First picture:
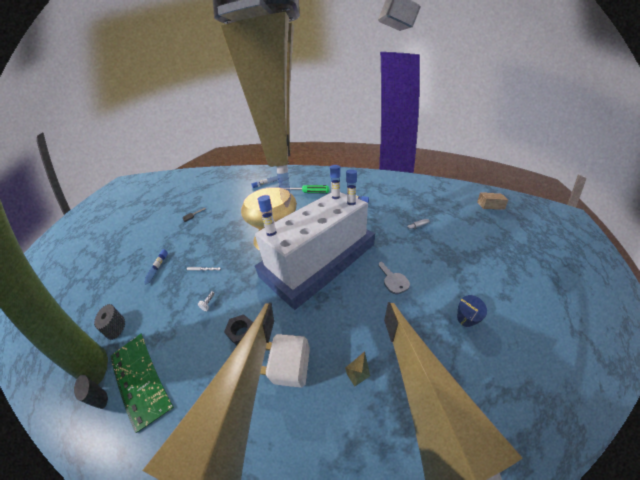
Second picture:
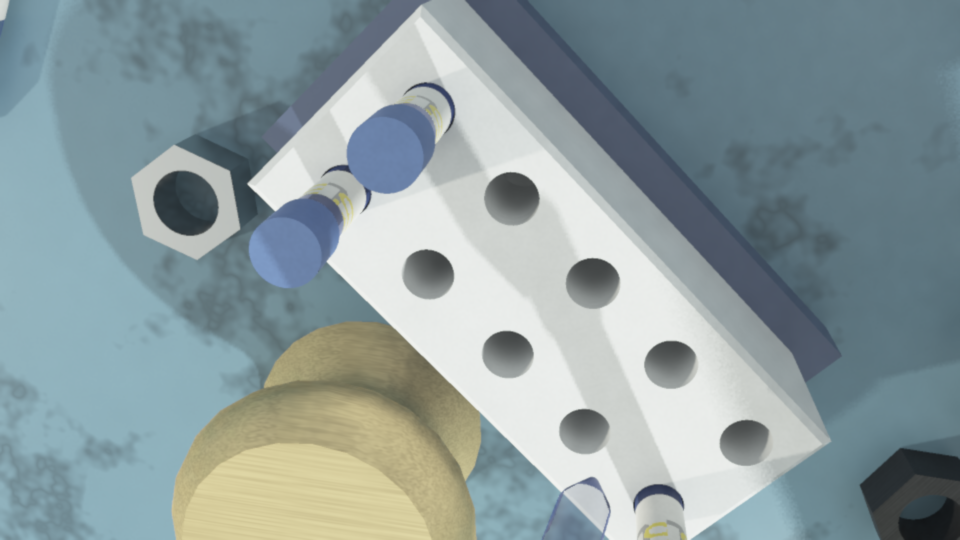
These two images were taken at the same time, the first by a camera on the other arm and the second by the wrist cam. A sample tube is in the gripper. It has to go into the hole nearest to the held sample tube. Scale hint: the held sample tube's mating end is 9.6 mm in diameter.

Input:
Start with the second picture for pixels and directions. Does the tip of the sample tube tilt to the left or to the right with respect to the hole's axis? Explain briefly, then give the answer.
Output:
Tip at [592, 482]
10 mm back along its center line: [582, 512]
If it were straight, that would be at [592, 513]
The difference has a component of 10.0 px to the left
At about 5.79 px/mm, that's 10.0 / 5.79 = 1.7 mm
Its tail end leans asin(1.7 / 10) = 10° that way, so its tip points to the right
=> right
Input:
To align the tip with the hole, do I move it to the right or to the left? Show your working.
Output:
Tip at [592, 482], hole at [584, 431]
Gap along the axis ≈ 18.6 mm
Pushed straight in, it lands at [593, 432]
Its miss has a component of 8.8 px to the right
Scale that way ≈ 5.0 px/mm
Offset = 8.8 / 5.0 = 1.8 mm
=> left
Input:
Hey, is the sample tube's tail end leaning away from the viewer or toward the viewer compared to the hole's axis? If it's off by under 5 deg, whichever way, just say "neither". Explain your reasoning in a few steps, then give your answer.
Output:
Tip at [592, 482]
10 mm back along its center line: [582, 512]
If it were straight, that would be at [592, 513]
The difference has a component of 0.1 px away from the viewer
At about 4.95 px/mm, that's 0.1 / 4.95 = 0.0 mm
Its tail end leans asin(0.0 / 10) = 0° that way
=> neither
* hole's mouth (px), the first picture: [290, 222]
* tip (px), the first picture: [287, 207]
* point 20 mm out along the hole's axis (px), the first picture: [287, 204]
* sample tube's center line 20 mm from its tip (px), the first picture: [284, 186]
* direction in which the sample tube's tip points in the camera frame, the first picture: [0.07, 0.90, 0.44]
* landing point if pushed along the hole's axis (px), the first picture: [289, 223]
